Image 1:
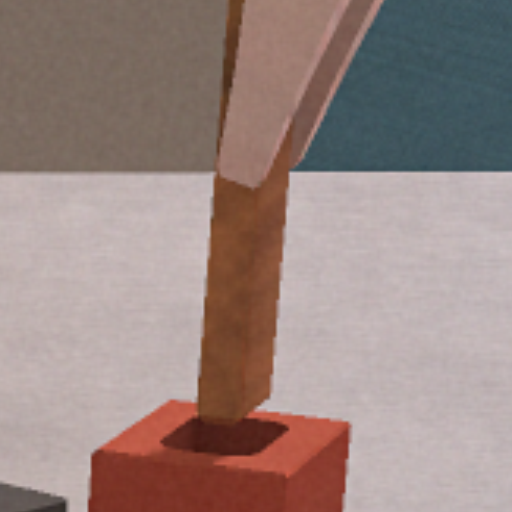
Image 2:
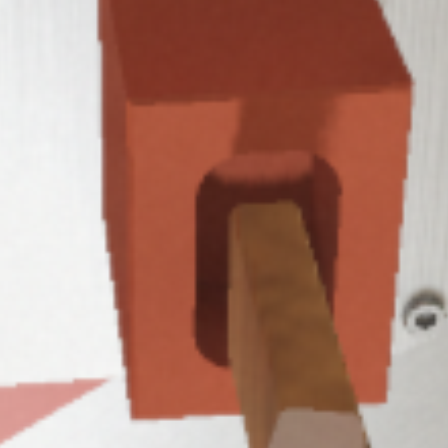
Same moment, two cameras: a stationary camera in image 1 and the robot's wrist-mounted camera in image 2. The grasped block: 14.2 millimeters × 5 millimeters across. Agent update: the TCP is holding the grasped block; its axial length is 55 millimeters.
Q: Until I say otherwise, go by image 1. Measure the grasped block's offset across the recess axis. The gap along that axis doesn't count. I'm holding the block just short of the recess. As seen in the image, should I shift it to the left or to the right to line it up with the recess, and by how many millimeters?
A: To the left, 0.6 mm

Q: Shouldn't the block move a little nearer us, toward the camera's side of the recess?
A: No

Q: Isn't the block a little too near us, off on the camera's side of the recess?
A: Yes

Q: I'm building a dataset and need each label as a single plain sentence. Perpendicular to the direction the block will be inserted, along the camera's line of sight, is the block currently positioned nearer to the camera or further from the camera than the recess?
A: It is positioned nearer to the camera.
